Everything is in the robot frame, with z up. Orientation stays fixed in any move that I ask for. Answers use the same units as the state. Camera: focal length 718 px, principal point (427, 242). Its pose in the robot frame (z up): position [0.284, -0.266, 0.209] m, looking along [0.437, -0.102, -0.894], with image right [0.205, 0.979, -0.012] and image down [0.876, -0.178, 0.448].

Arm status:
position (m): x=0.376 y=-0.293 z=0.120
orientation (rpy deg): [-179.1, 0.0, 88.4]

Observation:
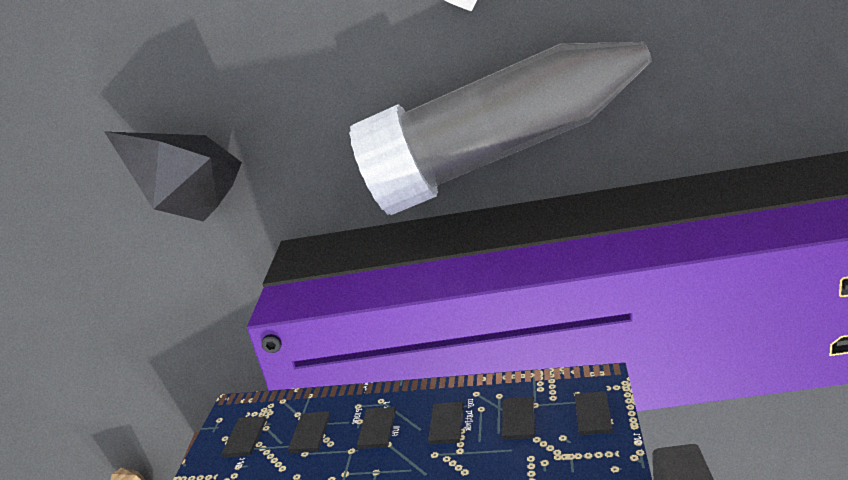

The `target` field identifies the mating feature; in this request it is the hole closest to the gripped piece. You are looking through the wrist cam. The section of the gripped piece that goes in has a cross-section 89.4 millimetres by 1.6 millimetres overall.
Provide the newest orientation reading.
[-179.1, 0.0, 88.4]
